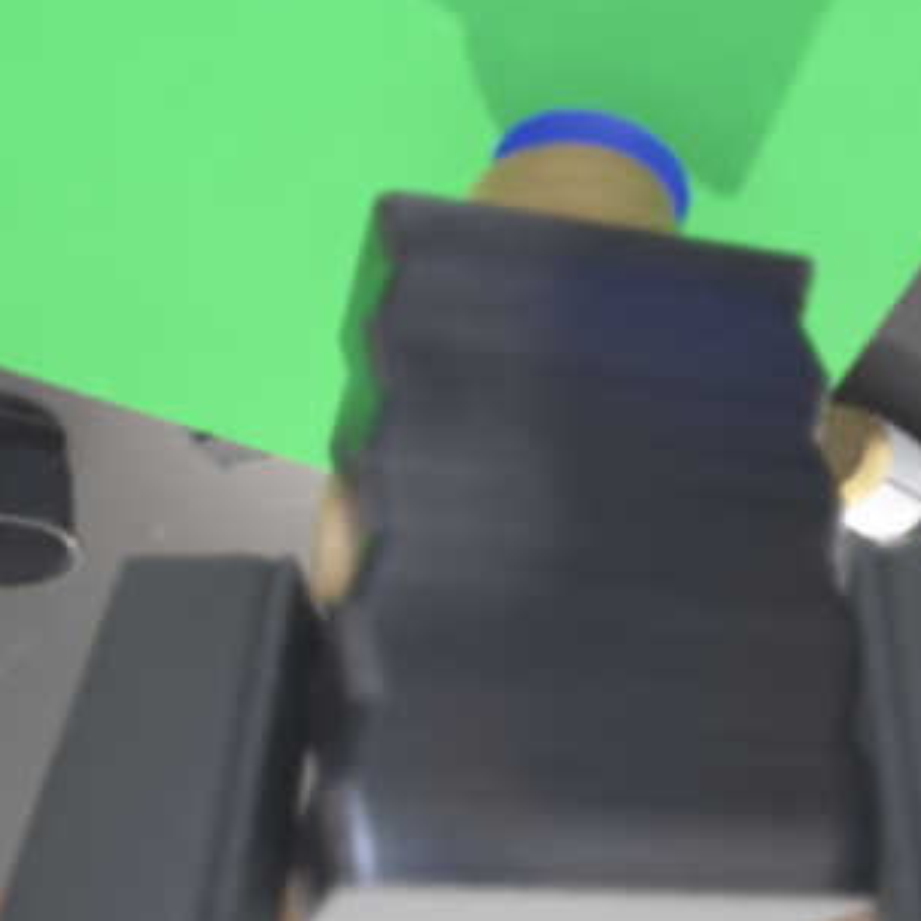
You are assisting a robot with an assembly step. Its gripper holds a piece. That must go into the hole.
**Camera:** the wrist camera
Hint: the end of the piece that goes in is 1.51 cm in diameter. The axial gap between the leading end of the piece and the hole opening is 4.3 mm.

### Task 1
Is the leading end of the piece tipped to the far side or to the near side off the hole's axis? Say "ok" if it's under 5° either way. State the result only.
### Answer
Near side
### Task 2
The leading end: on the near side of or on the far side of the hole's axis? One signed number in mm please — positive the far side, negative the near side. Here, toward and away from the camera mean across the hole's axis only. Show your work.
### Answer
Leading end at (568, 207), hole at (588, 190)
Gap along the axis ≈ 4.3 mm
Pushed straight in, it lands at (579, 168)
Its miss has a component of 18.6 px to the near side
Scale that way ≈ 9.87 px/mm
Offset = 18.6 / 9.87 = 1.9 mm
Answer: -1.9
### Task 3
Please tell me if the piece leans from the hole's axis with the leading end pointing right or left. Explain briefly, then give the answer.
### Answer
Leading end at (568, 207)
30 mm back along its center line: (571, 609)
If it were straight, that would be at (467, 560)
The difference has a component of 116.5 px right
At about 17.13 px/mm, that's 116.5 / 17.13 = 6.8 mm
Its rear end leans asin(6.8 / 30) = 13° that way, so its leading end points left
Answer: Left
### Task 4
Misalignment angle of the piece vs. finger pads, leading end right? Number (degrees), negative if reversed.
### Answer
-1
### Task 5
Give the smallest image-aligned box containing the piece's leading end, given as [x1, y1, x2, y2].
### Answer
[468, 143, 667, 263]
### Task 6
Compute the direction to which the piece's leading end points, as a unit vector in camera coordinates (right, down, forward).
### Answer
[-0.02, -0.84, 0.54]
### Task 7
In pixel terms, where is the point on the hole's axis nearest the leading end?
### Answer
(578, 229)
